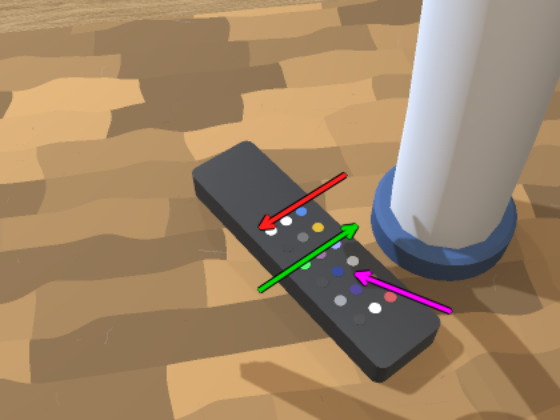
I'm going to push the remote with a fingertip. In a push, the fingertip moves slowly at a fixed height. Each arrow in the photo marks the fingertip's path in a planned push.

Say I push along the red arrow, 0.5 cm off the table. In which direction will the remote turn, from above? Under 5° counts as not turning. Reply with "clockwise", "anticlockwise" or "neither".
anticlockwise
